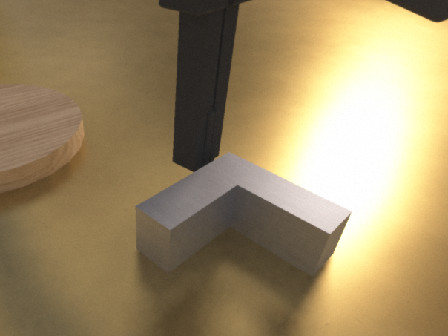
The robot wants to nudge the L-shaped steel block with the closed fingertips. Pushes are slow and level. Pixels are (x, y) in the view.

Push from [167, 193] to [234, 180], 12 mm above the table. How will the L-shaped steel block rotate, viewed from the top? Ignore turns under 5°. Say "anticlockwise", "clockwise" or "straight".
clockwise
